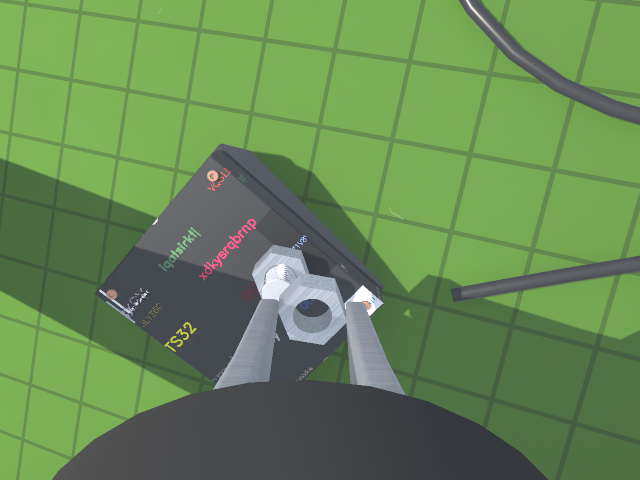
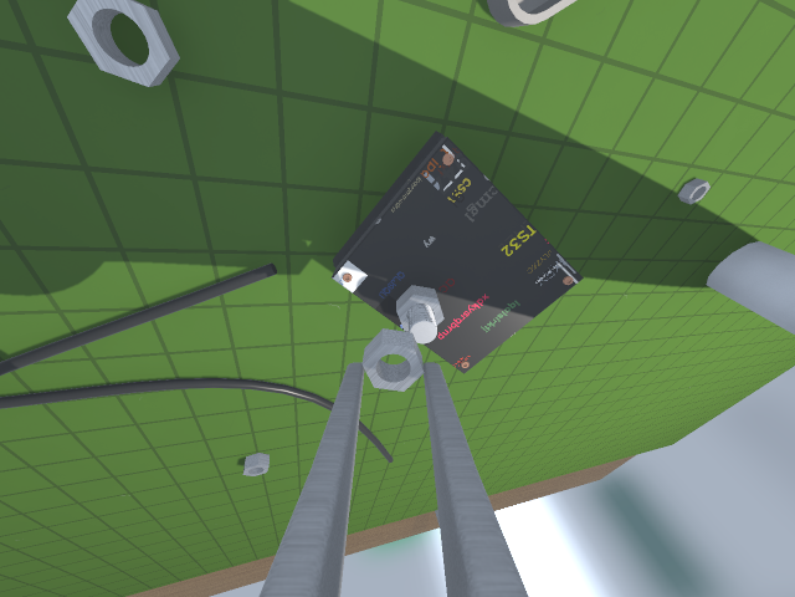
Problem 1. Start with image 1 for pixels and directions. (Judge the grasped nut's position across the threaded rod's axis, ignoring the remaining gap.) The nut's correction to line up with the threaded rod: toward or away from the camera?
Away
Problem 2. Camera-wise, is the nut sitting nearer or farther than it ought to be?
nearer
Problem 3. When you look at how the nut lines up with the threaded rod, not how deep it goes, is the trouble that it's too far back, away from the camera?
No
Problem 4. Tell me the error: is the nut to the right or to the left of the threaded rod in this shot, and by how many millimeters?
To the right, 12 millimeters
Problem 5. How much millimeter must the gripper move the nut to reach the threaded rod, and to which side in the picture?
12 mm to the left
